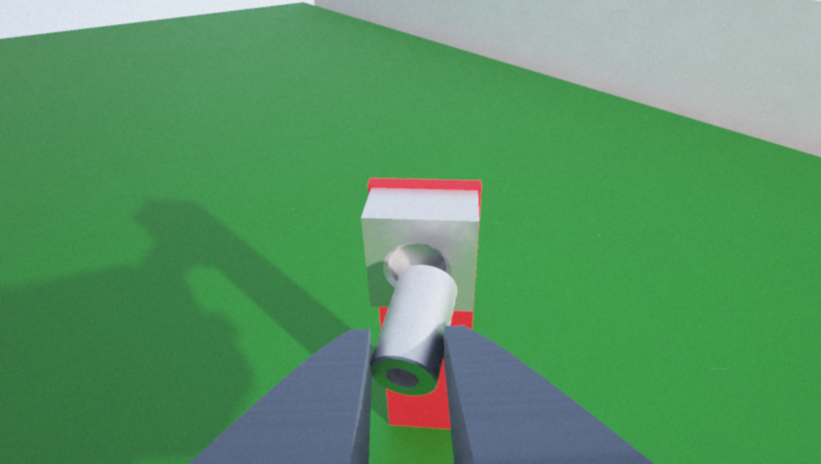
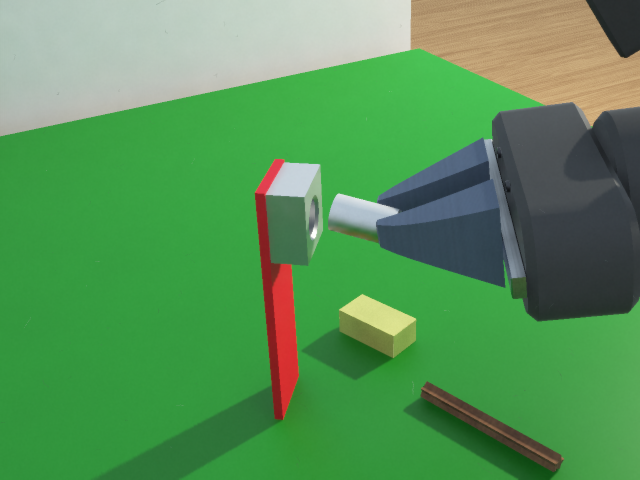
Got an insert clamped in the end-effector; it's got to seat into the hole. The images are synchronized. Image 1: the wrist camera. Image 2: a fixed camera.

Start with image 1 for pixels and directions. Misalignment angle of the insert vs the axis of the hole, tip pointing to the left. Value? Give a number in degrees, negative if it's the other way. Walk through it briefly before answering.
Tip at [427, 285]
20 mm back along its center line: [411, 344]
If it were straight, that would be at [422, 338]
The difference has a component of 9.9 px to the left
At about 3.96 px/mm, that's 9.9 / 3.96 = 2.5 mm
Its back end leans asin(2.5 / 20) = 7° that way, so its tip points to the right
Final answer: -7

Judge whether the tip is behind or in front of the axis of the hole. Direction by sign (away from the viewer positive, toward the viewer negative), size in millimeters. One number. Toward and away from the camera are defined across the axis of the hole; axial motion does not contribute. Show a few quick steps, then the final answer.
Image 1: tip at [427, 285], hole at [416, 270]
Image 2: tip at [334, 211], hole at [314, 217]
Let g be the gap along the axis, d the offset away from image 1's camera, and s the offset to the right in image 1
s ≈ 3.7 mm
In image 1 it looks 4.0 mm out along the axis: 0.64 g + 0.77 d - 0.02 s = 4.0
In image 2 it looks 9.1 mm out along the axis: 0.98 g + 0.08 d + 0.19 s = 9.1
Solving: g = 8.7 mm, d = -2.0 mm
Final answer: -2.0

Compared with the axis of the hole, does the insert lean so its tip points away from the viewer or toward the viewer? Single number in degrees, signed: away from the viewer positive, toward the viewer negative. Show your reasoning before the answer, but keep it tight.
If it were straight, the insert would be seen about 42° from end-on
It's seen about 51° from end-on
Its back end leans 51 - 42 = 9° away from the viewer, so its tip points toward the viewer
Final answer: -9

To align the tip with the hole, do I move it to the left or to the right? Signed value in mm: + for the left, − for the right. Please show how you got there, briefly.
Tip at [427, 285], hole at [416, 270]
Gap along the axis ≈ 8.7 mm
Pushed straight in, it lands at [429, 266]
Its miss has a component of 12.1 px to the right
Scale that way ≈ 3.31 px/mm
Offset = 12.1 / 3.31 = 3.7 mm
Final answer: 3.7
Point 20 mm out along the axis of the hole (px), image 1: [410, 317]
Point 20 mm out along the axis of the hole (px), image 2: [357, 220]
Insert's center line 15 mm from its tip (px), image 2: [365, 220]
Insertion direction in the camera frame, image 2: [-0.98, -0.07, 0.21]
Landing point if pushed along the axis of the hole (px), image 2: [315, 210]

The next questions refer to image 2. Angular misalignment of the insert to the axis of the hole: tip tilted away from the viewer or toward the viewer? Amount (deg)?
Away, 3 deg

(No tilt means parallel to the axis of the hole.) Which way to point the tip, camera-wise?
Toward the camera.

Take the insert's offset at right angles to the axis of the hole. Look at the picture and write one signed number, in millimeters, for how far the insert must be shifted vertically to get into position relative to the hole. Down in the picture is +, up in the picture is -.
+3.3 mm

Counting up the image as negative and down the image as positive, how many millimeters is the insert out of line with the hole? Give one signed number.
-3.3 mm
